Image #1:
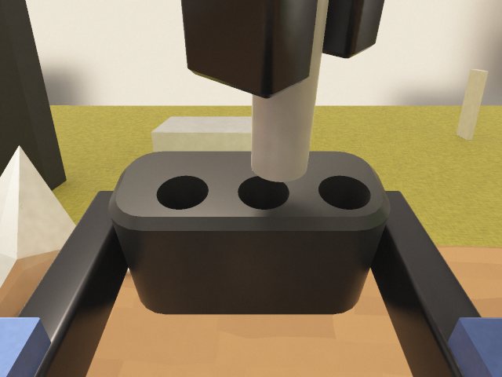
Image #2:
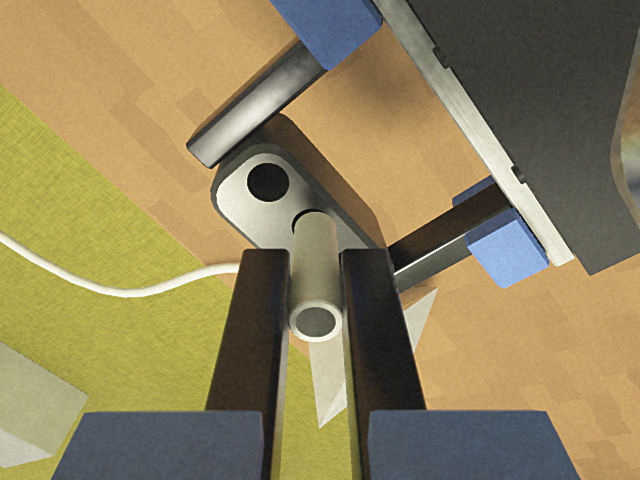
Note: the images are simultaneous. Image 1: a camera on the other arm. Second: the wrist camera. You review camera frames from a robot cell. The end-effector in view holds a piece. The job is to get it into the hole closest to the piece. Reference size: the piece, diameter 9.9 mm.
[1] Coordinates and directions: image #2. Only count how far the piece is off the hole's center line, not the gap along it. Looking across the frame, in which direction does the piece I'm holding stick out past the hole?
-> To the right.
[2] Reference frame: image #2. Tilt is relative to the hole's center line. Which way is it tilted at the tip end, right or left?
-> right
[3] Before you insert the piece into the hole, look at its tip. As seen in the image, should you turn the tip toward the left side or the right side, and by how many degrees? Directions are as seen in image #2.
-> The left side, 3 degrees
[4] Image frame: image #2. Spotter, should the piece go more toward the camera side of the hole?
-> No
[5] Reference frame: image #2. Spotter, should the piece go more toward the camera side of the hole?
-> No
